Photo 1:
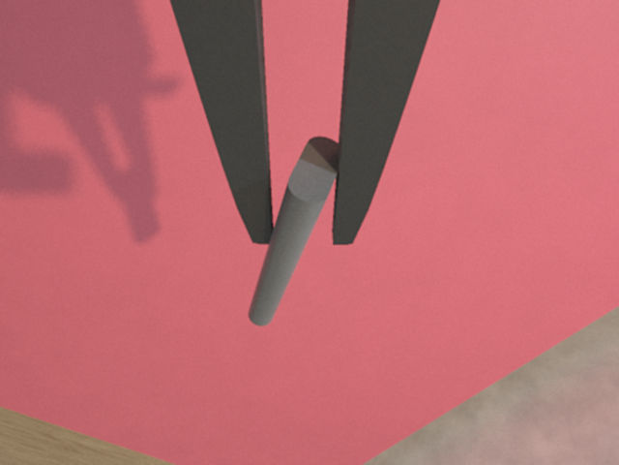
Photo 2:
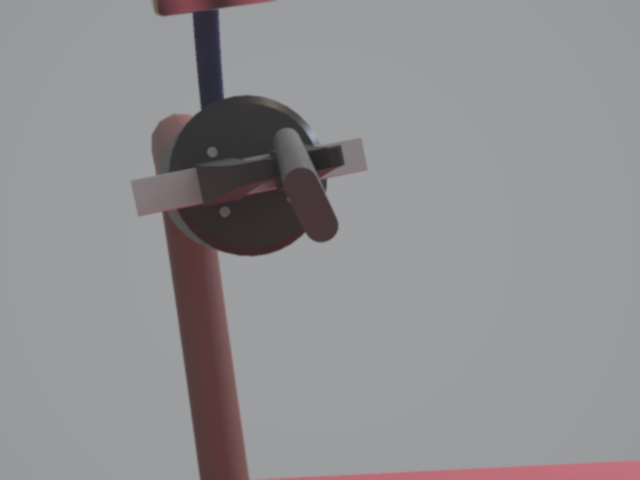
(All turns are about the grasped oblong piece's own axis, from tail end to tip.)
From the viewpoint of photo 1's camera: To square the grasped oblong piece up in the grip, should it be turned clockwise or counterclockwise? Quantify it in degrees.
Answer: counterclockwise, 18°
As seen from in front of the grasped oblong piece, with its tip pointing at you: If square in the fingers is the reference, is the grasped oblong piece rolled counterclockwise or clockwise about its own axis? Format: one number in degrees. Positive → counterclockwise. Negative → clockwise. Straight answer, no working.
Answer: +18
